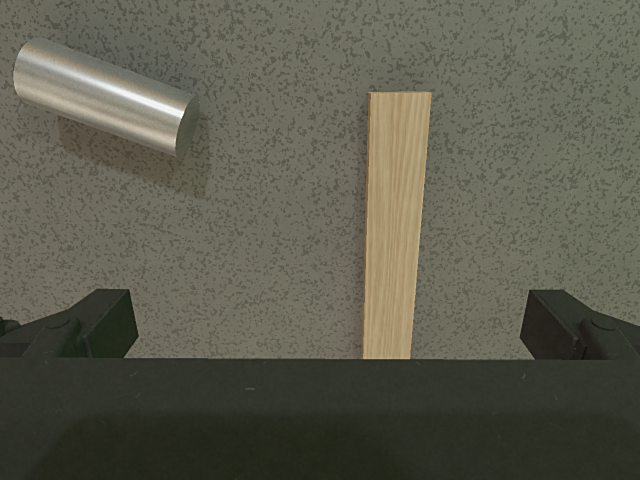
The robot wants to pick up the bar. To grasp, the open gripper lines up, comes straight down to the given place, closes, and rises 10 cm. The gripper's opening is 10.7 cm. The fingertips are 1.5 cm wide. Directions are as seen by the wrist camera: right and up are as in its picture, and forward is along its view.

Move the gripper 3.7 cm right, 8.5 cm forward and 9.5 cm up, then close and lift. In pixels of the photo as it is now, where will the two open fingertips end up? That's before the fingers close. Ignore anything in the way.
(290, 83) and (514, 82)

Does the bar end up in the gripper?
Yes
